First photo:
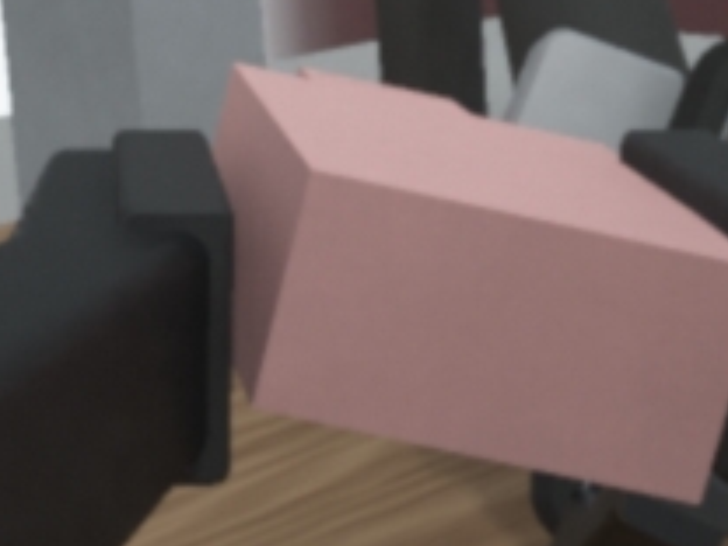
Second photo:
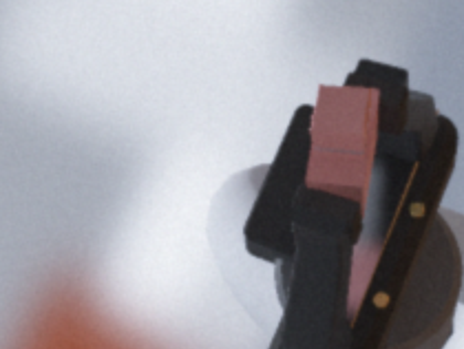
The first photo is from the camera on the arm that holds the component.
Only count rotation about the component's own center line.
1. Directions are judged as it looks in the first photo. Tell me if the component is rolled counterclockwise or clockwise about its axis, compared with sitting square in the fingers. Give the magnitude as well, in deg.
13° clockwise

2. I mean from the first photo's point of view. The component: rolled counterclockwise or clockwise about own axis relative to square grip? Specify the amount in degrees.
13° clockwise

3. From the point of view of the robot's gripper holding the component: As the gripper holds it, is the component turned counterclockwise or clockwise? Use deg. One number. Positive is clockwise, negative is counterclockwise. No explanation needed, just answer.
13

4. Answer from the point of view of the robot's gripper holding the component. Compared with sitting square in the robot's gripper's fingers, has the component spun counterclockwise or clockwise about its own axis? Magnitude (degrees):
13° clockwise
